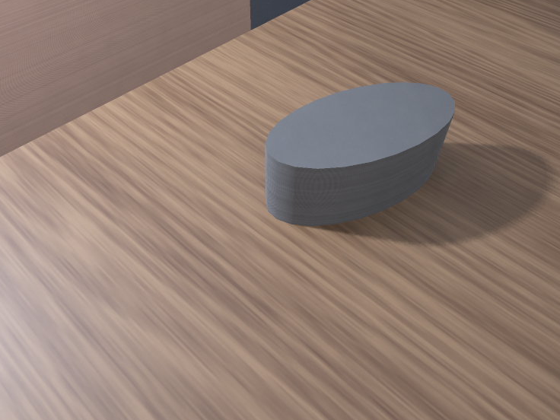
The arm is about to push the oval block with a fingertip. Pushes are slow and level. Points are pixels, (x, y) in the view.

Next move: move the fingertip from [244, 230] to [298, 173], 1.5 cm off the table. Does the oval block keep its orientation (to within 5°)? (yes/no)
no
